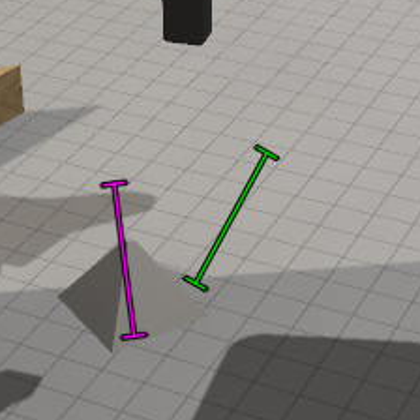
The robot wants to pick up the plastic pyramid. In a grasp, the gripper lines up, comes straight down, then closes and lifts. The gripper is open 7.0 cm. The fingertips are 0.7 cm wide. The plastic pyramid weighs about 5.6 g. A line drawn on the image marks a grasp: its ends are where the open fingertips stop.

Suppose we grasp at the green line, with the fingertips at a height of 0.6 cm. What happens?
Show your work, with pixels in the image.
Open fingertips: (195, 283) and (266, 152)
Way in: a finger hits the plastic pyramid at (172, 279).
Answer: A finger hits the plastic pyramid on the way in.
